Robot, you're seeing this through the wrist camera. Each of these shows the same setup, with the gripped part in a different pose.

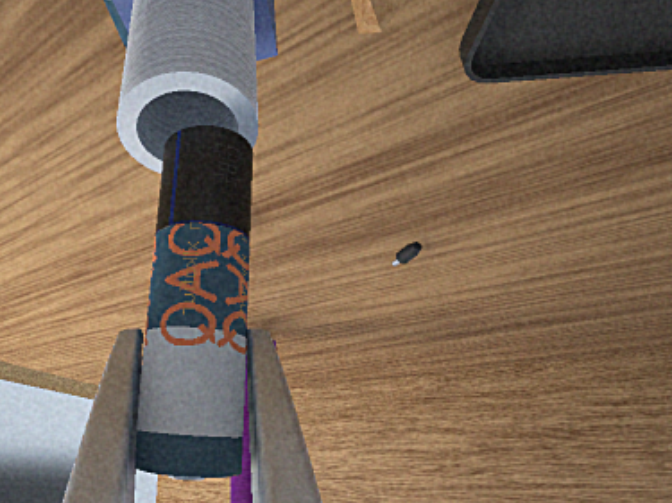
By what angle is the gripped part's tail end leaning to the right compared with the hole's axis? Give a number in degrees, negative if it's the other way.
-2
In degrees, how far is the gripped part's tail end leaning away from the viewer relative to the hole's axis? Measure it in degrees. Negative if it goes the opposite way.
8
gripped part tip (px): [208, 152]
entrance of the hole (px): [187, 132]

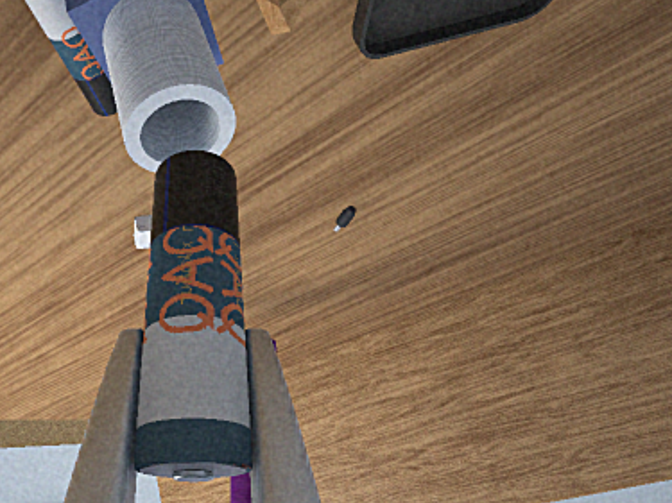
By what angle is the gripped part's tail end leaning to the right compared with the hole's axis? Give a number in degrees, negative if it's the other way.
-13
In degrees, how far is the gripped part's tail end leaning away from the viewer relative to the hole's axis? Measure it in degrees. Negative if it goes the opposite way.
-6
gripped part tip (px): [195, 180]
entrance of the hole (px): [181, 134]
